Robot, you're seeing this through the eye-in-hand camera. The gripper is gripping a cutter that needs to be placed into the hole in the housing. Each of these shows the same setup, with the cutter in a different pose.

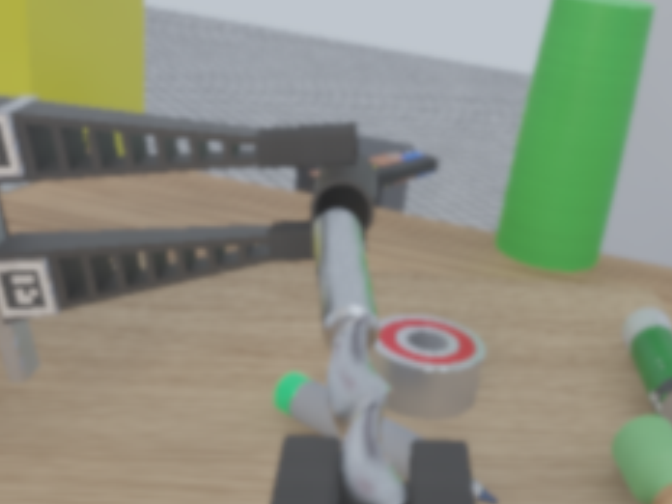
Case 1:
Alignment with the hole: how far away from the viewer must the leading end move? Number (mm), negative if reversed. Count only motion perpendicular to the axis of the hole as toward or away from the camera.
-1.7
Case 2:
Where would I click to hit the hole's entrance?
(342, 211)
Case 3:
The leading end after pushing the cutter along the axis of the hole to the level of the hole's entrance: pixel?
(338, 217)

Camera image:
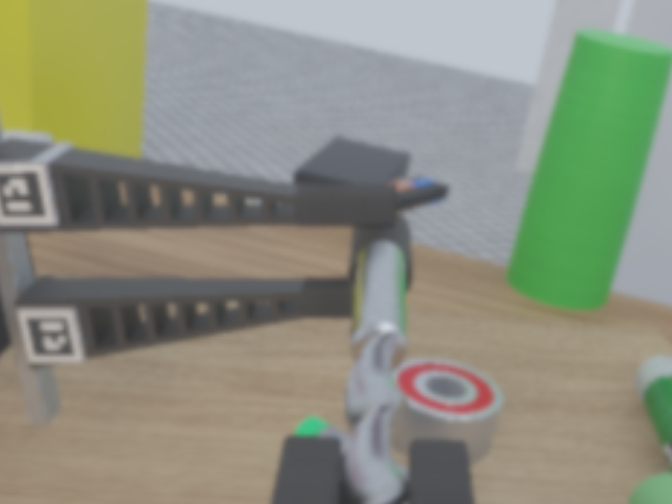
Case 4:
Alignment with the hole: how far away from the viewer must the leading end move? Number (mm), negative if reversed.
4.3
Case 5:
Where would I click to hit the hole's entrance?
(380, 275)
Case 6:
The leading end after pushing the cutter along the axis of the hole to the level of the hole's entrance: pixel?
(381, 259)

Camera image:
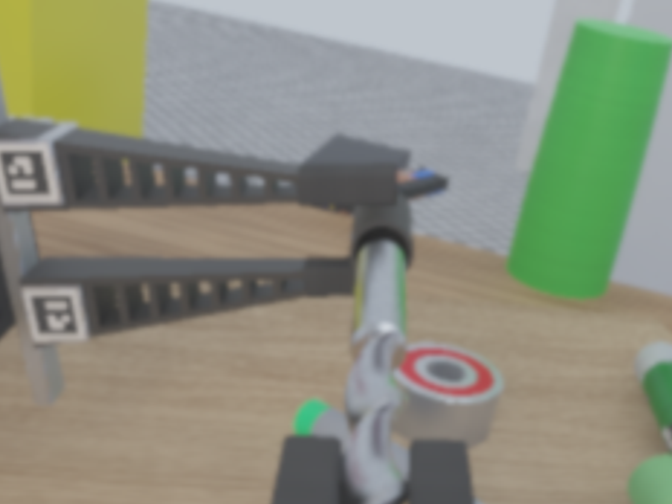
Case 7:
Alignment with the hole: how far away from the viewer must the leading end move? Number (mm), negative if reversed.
0.0
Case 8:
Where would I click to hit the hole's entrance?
(381, 252)
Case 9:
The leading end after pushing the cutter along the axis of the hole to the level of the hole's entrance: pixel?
(381, 252)

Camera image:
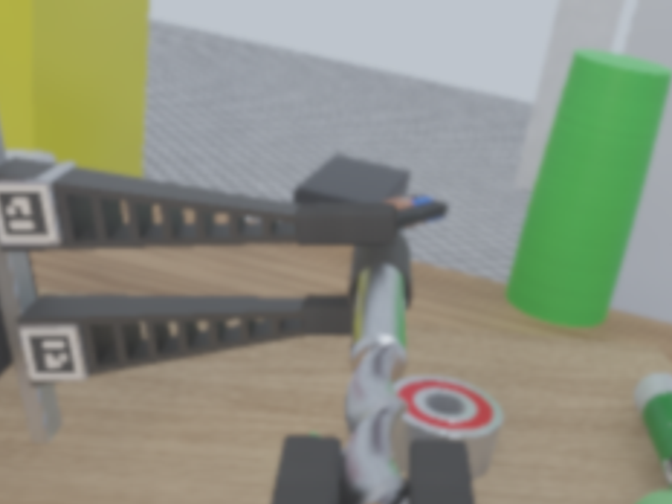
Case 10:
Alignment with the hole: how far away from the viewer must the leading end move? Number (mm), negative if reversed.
2.9
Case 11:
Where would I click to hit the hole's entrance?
(380, 293)
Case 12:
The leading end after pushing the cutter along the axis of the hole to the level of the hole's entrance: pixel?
(381, 283)

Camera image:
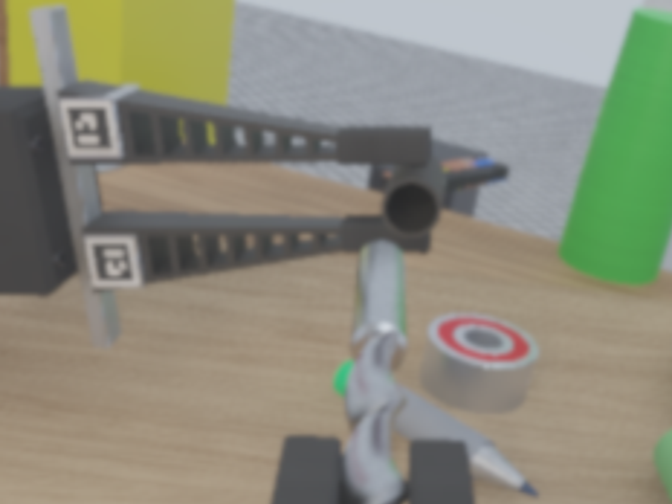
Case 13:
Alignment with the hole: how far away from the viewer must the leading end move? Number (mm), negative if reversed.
-6.6
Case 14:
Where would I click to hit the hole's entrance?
(411, 208)
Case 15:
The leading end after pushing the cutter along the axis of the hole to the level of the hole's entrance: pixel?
(391, 227)

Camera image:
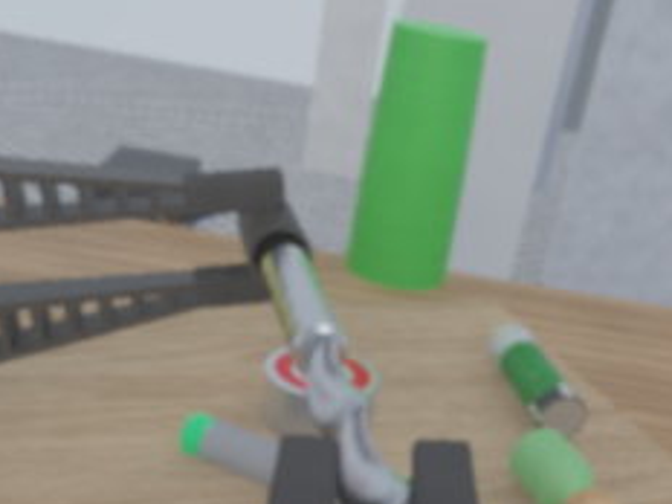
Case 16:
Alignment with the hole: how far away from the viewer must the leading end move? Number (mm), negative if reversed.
0.6
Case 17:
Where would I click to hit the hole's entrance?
(280, 257)
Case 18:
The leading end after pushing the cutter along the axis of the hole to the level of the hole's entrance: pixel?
(280, 254)
